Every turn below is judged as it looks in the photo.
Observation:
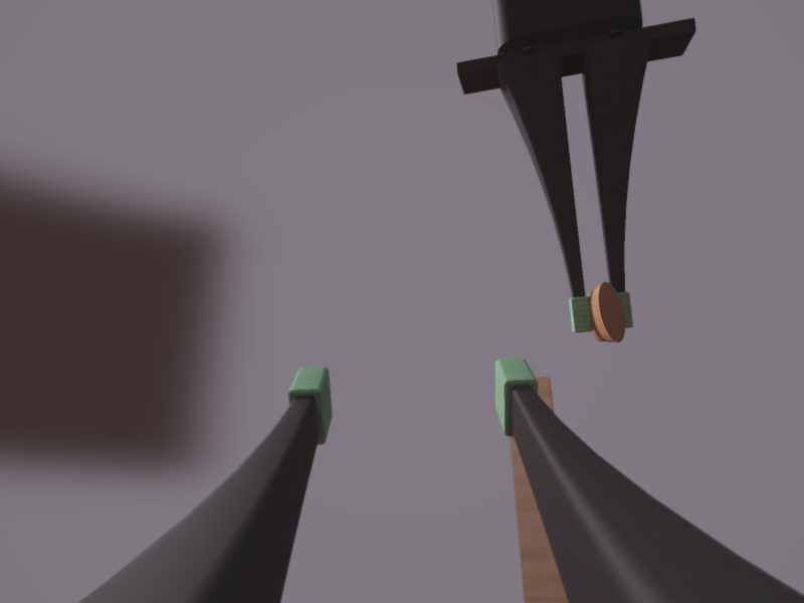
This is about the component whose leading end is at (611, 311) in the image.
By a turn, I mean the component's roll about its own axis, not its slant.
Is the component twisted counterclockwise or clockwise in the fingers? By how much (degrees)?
6 degrees counterclockwise
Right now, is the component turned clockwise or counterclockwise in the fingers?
counterclockwise
